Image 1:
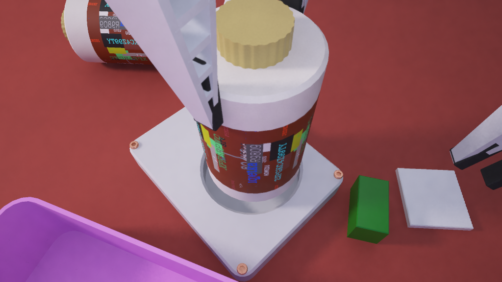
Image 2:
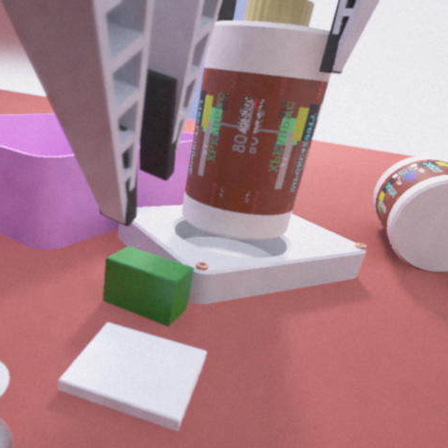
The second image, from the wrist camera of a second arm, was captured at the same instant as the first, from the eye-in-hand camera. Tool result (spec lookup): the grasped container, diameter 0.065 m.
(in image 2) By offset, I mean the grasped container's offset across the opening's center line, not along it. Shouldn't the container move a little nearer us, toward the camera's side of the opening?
No
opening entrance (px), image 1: (251, 165)
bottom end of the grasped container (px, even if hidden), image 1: (253, 159)
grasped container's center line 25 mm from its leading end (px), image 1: (253, 140)
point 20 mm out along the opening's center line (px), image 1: (251, 151)
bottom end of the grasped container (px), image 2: (232, 221)
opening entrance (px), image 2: (230, 233)
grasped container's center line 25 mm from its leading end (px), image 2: (241, 181)
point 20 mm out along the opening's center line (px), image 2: (237, 202)
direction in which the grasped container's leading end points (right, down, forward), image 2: [-0.10, 0.88, 0.47]
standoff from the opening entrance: 8.1 mm
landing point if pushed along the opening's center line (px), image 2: (230, 233)
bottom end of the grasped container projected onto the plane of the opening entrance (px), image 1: (253, 165)
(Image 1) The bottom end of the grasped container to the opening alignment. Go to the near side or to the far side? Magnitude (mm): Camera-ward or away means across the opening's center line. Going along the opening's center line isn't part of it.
0.1 mm to the far side
